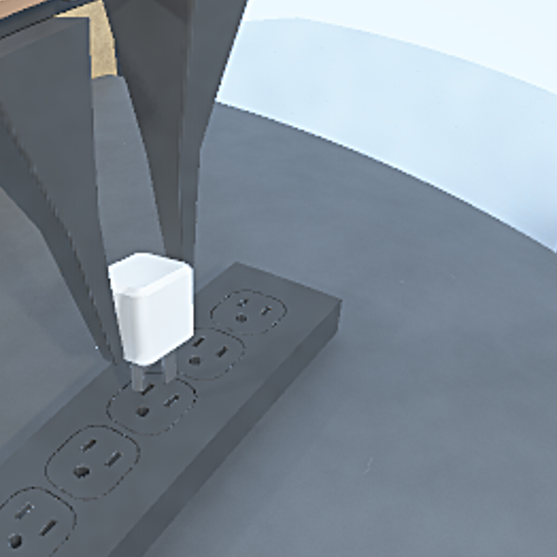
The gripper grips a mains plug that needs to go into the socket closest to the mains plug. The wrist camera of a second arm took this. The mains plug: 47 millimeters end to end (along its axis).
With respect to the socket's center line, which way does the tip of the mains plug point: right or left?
left
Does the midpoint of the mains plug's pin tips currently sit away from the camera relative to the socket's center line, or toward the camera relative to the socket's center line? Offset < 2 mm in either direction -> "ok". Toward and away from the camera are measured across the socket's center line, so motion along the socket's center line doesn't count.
ok
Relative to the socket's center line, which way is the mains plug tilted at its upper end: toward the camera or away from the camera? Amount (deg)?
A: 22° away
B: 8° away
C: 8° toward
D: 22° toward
B
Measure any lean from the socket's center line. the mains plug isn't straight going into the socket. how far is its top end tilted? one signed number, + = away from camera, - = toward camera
+8°
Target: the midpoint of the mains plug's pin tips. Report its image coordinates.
(148, 381)
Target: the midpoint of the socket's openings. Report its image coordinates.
(151, 401)
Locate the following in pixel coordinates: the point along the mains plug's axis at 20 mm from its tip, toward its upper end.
(145, 336)
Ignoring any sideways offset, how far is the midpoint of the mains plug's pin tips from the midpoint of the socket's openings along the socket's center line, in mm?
11 mm
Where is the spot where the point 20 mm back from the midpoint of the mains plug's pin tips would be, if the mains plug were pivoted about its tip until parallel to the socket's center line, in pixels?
(142, 341)
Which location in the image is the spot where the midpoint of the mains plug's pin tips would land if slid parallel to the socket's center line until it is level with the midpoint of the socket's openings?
(151, 401)
